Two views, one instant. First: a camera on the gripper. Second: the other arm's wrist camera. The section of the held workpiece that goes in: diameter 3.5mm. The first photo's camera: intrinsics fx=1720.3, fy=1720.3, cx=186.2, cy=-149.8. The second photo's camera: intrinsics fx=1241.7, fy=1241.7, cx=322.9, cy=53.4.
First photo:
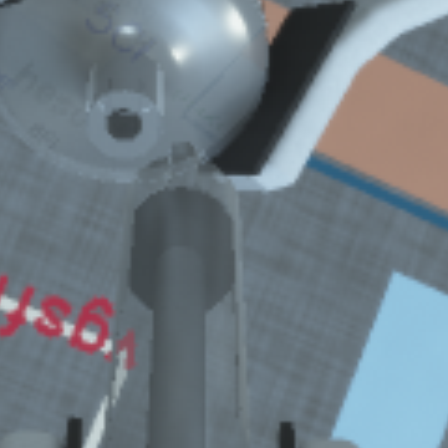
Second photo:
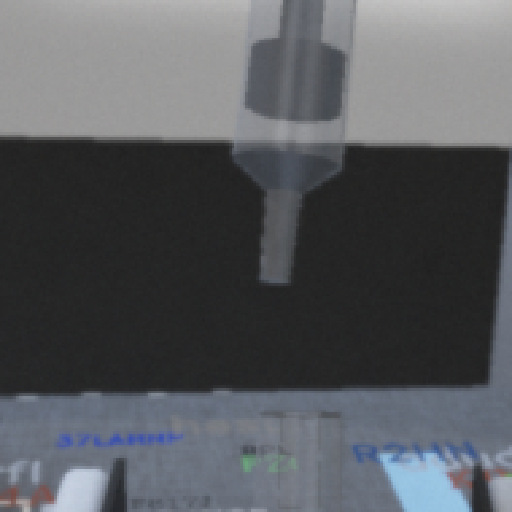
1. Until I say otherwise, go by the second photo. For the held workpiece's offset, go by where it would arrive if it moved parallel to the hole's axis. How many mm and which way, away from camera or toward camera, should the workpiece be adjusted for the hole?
6.7 mm away from the camera.
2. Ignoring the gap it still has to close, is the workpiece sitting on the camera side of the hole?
Yes
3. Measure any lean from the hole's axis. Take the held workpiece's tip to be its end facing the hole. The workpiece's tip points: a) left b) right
a
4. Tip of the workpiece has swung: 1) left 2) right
1
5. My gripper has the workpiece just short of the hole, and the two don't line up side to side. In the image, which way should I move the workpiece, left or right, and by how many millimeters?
Right, 2.9 mm
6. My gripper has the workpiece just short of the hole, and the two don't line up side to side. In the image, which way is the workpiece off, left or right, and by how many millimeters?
Left, 2.9 mm
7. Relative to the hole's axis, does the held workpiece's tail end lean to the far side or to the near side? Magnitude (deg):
near side, 3°
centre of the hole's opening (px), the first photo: [123, 124]
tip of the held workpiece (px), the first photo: [183, 153]
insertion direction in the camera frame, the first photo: [-0.01, -0.35, 0.94]
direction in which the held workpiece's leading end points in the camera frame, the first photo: [0.01, -0.26, 0.96]
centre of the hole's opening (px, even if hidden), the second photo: [300, 414]
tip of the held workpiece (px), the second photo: [274, 281]
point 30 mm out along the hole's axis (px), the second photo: [306, 127]
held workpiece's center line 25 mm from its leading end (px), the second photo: [299, 40]
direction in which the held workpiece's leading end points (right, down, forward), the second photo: [-0.09, 0.95, -0.31]
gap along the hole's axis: 11.9 mm
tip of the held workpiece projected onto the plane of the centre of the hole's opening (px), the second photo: [270, 407]
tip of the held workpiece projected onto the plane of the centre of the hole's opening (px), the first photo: [182, 97]
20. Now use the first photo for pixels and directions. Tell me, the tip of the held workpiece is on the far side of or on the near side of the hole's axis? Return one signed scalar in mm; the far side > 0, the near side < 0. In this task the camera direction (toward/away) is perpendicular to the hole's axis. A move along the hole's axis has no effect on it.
-3.5
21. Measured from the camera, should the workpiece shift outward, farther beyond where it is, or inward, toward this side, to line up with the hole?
Outward
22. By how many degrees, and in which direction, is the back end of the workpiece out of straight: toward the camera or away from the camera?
5°, toward the camera
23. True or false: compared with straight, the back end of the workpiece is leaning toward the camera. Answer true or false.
true
